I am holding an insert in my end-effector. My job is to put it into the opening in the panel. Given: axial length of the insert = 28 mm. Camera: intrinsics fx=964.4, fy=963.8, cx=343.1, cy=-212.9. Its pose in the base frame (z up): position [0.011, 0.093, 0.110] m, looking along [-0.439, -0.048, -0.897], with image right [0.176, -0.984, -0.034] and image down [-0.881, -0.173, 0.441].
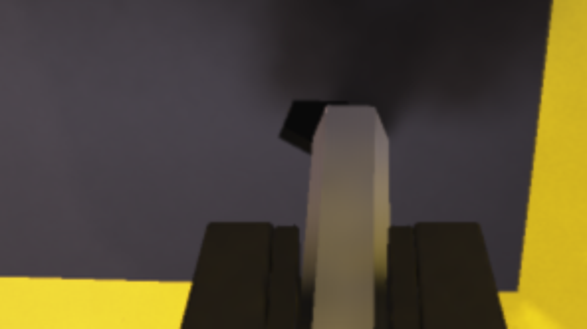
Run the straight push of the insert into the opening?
Not yet. Move the insert 3.1 mm to the left. Then push it straight in.
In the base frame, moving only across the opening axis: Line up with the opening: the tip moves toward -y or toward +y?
+y
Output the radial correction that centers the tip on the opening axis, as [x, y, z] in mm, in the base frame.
[-0.6, 3.1, 0.0]
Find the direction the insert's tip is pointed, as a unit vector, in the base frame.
[0.00, 0.00, -1.00]
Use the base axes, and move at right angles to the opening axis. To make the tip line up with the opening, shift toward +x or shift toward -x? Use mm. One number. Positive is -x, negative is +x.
0.6
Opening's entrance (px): (320, 128)
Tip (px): (350, 130)
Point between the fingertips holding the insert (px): (343, 265)
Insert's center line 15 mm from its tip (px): (346, 259)
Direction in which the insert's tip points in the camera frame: [0.03, -0.44, 0.90]
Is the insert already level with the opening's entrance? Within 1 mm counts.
Yes
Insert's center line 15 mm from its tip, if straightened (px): (346, 259)
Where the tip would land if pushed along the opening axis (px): (350, 129)
